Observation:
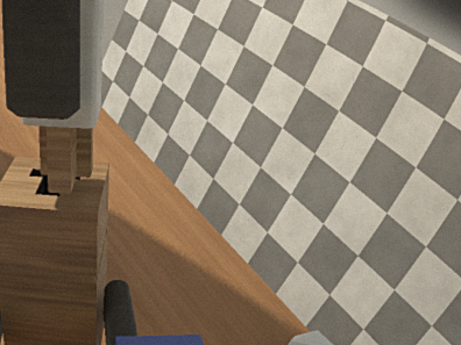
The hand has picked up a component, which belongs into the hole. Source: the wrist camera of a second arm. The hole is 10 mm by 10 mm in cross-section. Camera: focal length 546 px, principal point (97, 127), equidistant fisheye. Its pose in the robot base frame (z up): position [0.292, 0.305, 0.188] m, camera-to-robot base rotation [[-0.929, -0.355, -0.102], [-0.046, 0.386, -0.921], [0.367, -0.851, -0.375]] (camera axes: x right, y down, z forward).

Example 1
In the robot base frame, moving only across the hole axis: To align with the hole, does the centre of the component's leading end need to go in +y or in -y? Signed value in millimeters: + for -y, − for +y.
3.9
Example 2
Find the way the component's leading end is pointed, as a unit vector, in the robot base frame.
[-0.36, 0.00, -0.93]
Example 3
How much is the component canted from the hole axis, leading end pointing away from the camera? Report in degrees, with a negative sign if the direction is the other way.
0
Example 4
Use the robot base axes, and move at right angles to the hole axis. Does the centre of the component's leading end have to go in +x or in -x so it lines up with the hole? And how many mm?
2.5 mm +x
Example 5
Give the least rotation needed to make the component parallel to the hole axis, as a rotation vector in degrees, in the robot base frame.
[0, 0, 0]
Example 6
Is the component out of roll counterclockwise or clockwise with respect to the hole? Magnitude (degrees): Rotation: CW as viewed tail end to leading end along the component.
1° counterclockwise
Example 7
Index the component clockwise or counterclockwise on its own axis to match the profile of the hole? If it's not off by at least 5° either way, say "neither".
neither
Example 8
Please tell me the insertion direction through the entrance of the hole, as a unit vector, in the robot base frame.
[-0.36, 0.00, -0.93]
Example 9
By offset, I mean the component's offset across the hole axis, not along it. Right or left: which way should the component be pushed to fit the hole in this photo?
It should be pushed to the left.
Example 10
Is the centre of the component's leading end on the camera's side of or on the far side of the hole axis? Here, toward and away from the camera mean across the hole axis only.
Camera's side
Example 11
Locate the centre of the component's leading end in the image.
(64, 181)
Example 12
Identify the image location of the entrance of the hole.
(52, 182)
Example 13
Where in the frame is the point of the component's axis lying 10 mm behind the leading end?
(63, 131)
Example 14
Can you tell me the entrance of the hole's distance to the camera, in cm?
10.7 cm
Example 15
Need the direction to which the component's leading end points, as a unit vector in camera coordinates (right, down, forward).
[-0.01, 0.92, 0.39]
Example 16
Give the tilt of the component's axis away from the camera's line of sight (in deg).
62
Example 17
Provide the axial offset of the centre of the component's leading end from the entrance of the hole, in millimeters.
2.5
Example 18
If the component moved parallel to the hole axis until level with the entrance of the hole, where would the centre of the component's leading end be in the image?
(64, 192)
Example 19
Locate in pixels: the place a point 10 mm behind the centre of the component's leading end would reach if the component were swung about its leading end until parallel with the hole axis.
(63, 131)
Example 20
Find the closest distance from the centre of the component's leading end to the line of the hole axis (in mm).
4.7
